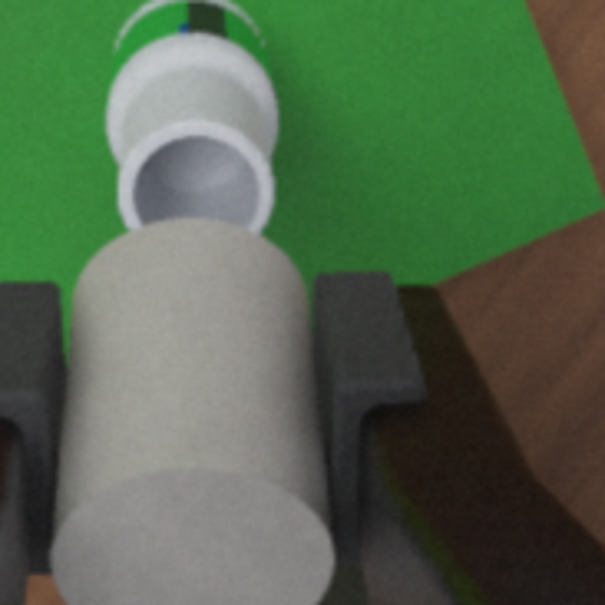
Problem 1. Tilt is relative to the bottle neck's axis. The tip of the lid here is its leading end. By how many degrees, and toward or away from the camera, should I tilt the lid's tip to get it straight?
13 degrees, away from the camera.
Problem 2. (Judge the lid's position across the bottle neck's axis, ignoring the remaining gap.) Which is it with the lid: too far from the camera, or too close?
Too close to the camera, 3 mm.
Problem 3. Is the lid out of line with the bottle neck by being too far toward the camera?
Yes
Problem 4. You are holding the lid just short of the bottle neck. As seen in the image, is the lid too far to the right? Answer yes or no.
No
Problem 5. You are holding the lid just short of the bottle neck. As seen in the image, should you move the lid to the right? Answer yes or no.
Yes
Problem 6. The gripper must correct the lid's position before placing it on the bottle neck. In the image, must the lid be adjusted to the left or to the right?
To the right
